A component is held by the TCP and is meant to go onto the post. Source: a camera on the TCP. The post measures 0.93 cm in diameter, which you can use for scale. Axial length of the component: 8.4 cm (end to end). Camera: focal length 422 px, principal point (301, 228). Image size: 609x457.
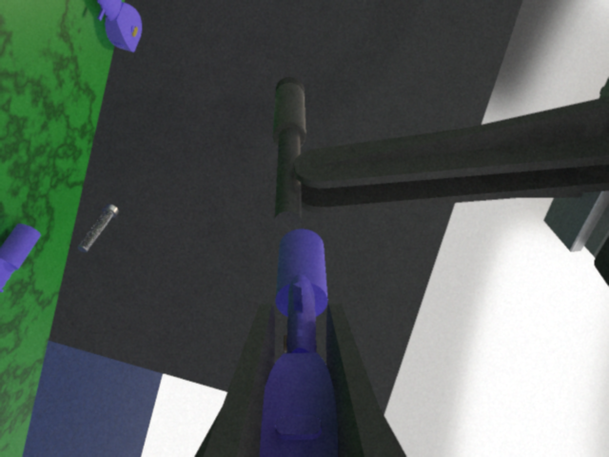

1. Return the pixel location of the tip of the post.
(288, 221)
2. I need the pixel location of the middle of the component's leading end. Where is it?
(301, 246)
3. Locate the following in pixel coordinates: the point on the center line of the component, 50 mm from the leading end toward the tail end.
(301, 382)
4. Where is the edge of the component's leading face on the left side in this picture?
(279, 246)
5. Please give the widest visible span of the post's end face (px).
27 px
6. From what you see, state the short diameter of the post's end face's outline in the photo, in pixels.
20 px
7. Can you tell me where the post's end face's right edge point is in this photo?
(301, 221)
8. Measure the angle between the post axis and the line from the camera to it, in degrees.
41 degrees
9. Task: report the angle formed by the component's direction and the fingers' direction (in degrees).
26 degrees
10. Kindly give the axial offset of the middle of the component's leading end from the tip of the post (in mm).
11.6 mm
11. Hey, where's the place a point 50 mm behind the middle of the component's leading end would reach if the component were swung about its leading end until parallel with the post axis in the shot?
(304, 398)
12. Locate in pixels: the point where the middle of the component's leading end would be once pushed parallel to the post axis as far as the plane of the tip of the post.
(300, 222)
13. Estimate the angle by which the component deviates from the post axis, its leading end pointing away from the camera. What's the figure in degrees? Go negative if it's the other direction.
8
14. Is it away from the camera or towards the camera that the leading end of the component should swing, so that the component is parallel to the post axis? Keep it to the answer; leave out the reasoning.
towards
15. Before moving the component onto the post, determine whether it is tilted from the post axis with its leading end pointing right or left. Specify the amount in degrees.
right, 1 degree
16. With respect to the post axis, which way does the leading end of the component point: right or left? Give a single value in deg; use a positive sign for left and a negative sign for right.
-1
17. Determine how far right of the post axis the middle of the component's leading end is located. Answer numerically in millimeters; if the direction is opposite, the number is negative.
4.4
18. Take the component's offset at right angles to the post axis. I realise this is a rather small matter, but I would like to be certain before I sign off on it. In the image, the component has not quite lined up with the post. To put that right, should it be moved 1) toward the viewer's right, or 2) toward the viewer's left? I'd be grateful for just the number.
2
